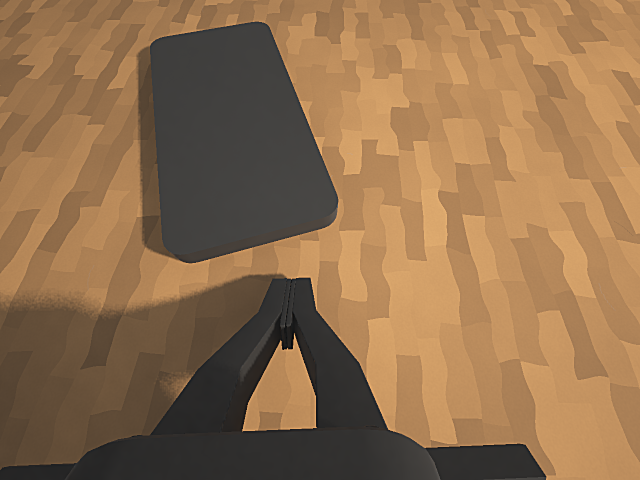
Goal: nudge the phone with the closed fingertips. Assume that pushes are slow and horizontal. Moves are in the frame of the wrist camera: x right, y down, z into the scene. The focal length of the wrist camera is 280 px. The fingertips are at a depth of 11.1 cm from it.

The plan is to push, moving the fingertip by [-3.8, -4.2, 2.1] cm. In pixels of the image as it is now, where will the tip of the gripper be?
[215, 192]

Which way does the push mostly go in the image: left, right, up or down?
up

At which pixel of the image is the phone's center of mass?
[230, 116]

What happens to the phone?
It slides, and turns clockwise by about 10° (seen from above).

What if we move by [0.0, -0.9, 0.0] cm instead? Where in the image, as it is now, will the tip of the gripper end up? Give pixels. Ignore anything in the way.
[292, 264]
